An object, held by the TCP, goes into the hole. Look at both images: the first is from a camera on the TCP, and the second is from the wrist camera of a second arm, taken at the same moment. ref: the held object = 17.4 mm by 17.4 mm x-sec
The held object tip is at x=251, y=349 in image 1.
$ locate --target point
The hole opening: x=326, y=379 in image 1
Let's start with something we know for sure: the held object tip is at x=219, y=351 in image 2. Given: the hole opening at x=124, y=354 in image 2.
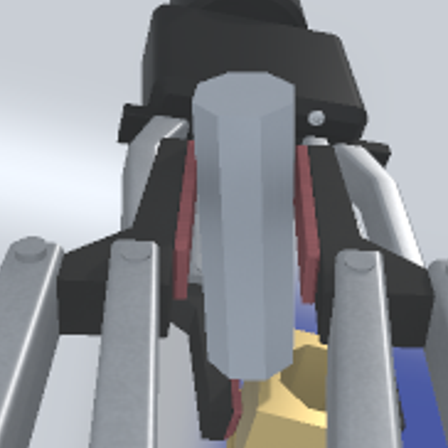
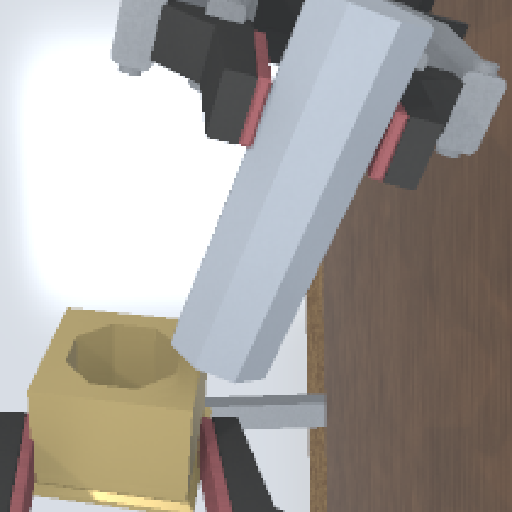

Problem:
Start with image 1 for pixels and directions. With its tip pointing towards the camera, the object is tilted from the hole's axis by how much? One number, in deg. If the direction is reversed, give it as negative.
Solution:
-8
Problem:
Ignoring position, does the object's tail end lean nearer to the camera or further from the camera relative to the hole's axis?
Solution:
nearer
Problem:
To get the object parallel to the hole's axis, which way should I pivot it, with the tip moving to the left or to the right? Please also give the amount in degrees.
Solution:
15° left
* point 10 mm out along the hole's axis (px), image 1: x=340, y=342
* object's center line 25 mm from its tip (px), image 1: x=248, y=252
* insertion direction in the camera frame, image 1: [-0.27, 0.87, 0.40]
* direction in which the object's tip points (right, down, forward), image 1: [0.02, 0.88, 0.47]
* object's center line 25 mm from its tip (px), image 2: x=274, y=225
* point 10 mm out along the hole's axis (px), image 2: x=124, y=307
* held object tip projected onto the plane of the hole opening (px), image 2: x=218, y=364
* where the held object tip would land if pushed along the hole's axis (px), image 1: x=248, y=359
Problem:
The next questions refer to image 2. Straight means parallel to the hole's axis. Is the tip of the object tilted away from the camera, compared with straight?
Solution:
No
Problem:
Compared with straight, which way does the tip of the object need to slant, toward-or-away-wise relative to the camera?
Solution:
Away from the camera
